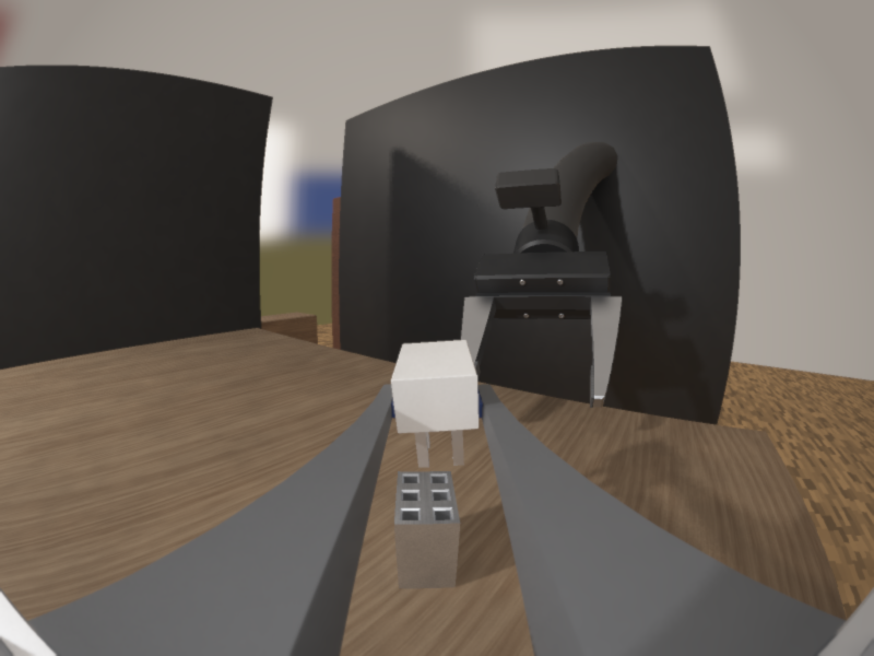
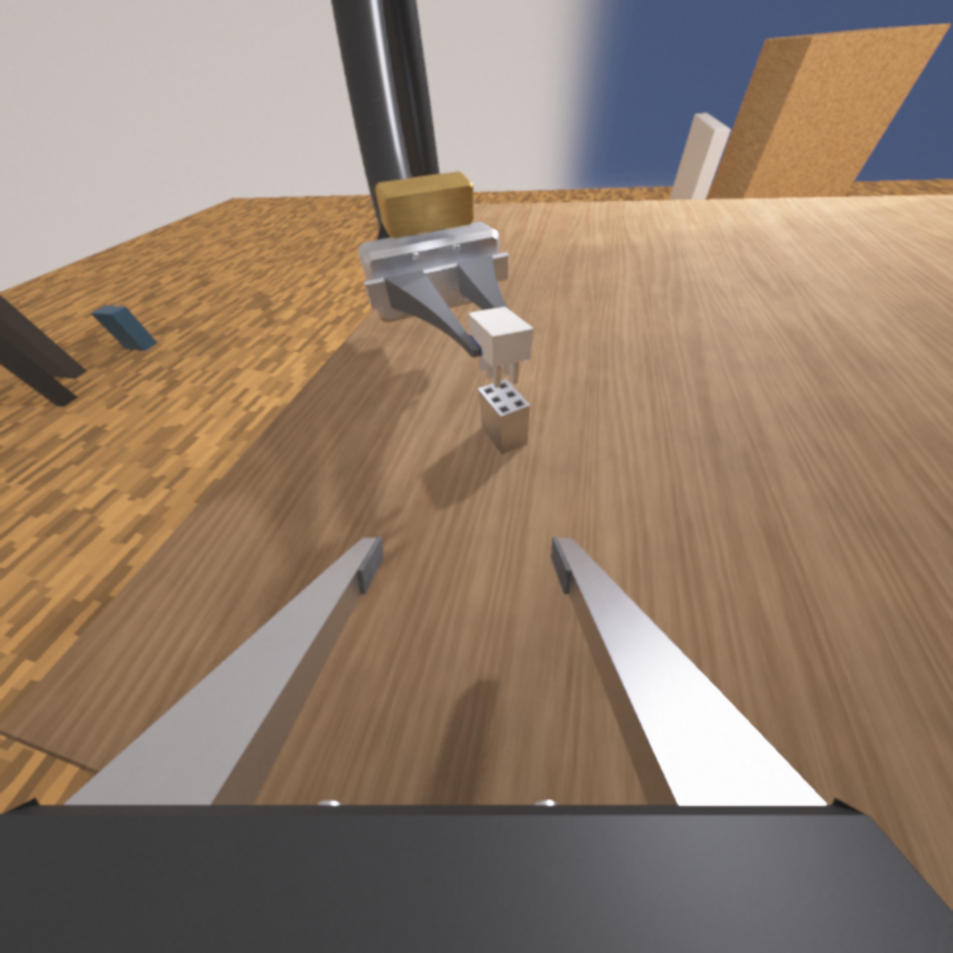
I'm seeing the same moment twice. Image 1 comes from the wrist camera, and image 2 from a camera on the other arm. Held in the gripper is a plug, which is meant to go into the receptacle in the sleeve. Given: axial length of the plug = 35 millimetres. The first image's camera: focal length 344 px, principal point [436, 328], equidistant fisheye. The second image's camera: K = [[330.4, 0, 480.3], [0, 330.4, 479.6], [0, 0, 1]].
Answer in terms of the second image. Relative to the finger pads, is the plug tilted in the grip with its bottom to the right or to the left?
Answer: left

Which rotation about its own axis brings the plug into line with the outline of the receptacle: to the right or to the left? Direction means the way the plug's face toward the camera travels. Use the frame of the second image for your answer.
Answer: right

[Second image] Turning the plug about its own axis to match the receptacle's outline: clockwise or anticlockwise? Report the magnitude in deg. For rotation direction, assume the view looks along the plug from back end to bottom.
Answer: 3.5° anticlockwise

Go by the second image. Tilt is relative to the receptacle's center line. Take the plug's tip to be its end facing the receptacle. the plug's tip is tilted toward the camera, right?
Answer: yes

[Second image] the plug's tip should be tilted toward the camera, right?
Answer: no

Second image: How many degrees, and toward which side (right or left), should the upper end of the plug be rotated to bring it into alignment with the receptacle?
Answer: 2.7° to the left

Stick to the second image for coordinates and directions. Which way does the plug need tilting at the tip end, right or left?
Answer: Right

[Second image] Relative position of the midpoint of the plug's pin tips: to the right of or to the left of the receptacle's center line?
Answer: left

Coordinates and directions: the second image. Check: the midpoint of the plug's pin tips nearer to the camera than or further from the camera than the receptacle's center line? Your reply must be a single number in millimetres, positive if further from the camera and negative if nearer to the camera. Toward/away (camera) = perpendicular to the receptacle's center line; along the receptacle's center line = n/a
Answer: -6

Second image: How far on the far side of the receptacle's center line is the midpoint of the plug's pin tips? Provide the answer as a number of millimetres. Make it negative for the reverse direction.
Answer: -6
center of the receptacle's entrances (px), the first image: [425, 495]
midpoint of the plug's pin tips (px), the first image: [440, 444]
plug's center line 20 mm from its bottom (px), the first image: [437, 397]
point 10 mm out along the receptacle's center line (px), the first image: [425, 474]
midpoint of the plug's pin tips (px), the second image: [498, 375]
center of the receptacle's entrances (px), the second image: [503, 396]
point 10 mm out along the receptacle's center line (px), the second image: [503, 384]
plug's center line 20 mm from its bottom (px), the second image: [498, 346]
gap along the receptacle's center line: 21 mm
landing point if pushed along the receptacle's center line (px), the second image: [498, 401]
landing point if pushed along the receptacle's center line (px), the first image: [439, 490]

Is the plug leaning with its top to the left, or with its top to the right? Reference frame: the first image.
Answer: Top to the left

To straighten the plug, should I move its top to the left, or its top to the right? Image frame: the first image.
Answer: Top to the right
